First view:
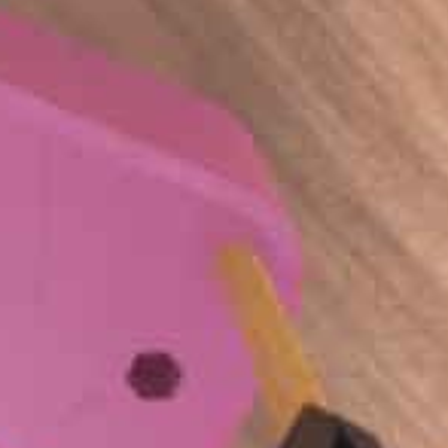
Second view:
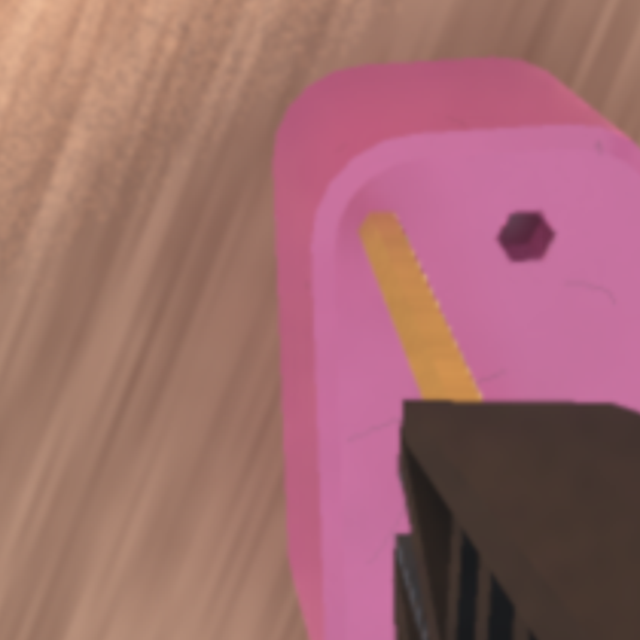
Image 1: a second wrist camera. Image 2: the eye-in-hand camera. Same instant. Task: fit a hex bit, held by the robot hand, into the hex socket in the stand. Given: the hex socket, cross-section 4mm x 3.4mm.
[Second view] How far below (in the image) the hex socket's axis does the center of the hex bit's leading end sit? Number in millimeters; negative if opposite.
-1
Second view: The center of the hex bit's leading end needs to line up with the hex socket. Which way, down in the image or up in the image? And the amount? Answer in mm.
Down, 1 mm
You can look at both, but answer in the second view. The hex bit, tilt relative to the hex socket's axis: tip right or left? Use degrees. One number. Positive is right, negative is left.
3
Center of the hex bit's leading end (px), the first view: (234, 259)
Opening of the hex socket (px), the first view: (154, 377)
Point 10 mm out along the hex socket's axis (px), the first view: (167, 441)
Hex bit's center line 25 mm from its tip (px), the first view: (295, 400)
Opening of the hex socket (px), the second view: (526, 237)
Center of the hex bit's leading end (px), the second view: (380, 230)
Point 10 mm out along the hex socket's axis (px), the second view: (566, 285)
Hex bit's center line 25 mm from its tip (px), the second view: (441, 371)
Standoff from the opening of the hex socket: 0 mm
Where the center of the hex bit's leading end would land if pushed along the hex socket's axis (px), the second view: (380, 229)
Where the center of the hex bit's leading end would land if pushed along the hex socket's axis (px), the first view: (233, 258)
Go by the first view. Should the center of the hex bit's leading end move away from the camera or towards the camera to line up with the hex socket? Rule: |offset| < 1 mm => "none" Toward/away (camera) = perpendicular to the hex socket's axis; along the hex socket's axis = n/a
Away
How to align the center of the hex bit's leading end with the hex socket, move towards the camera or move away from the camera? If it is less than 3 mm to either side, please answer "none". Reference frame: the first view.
Away
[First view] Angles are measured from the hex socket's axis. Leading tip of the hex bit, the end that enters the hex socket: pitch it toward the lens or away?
Toward the lens
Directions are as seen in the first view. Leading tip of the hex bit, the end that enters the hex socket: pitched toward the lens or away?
Away
